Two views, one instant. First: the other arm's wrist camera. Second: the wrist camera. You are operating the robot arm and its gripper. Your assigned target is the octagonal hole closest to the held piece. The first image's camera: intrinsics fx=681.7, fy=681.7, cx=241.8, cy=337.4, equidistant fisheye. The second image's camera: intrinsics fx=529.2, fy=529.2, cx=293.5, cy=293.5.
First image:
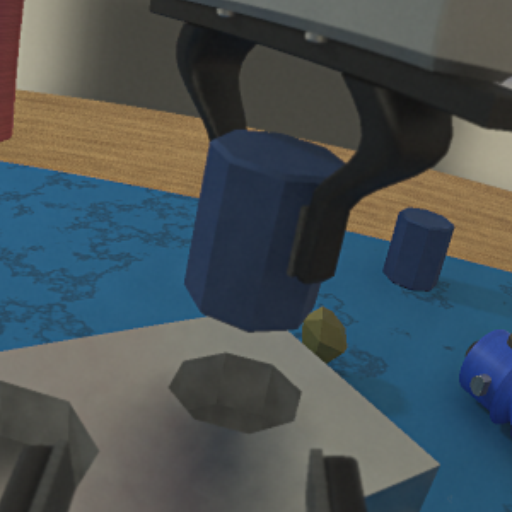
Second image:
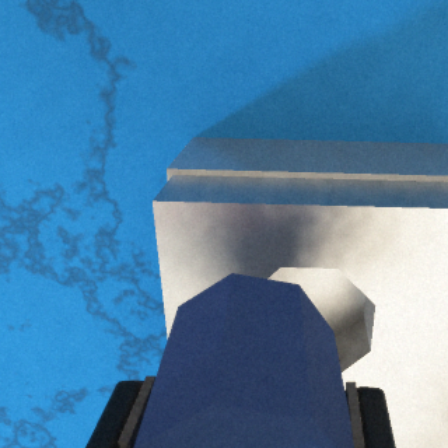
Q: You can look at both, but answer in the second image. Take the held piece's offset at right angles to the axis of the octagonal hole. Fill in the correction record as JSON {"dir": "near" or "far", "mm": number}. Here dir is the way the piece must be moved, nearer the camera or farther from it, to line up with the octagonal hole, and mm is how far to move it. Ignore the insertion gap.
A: {"dir": "far", "mm": 7}
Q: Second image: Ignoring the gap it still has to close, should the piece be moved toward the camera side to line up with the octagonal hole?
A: No
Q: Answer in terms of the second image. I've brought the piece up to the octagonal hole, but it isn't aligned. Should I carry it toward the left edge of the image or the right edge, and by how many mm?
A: The right edge, 12 mm
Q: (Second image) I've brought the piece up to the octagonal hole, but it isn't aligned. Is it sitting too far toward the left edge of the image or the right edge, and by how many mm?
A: The left edge, 12 mm
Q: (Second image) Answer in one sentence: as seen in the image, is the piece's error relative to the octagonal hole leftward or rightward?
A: Its error is leftward.
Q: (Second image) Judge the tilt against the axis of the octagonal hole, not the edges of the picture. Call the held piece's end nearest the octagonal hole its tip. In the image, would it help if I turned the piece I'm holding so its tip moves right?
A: Yes
